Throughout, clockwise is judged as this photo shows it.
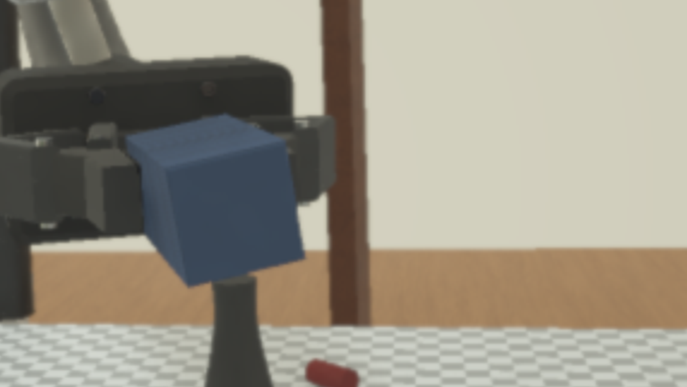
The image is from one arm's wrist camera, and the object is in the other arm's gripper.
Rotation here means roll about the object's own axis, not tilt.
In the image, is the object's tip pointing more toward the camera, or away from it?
toward

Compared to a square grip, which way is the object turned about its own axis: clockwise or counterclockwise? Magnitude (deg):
counterclockwise, 9°
